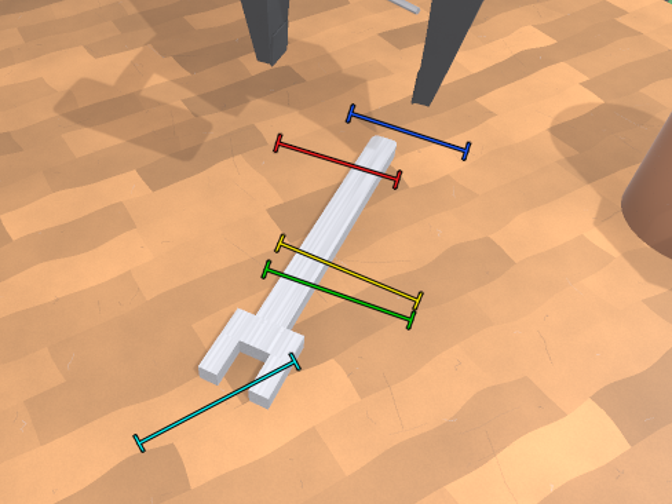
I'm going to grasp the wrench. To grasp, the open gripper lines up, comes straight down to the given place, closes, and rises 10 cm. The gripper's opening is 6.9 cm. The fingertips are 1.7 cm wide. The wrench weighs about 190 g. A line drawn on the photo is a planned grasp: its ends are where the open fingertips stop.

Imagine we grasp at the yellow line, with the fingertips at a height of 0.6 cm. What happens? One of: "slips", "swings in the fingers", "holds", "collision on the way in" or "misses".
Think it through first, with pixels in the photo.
Open fingertips: (279, 243) and (417, 300)
Way in: clear.
The fingers overlap it by 0.3 cm from their tips.
Width at the pads: 1.4 cm
Once gripped, the pads press on it head-on.
Weight: about 190 g
Center of mass: (314, 257), 0.1 cm horizontally from the middle of where it's gripped
The pads can hold that.
Answer: holds
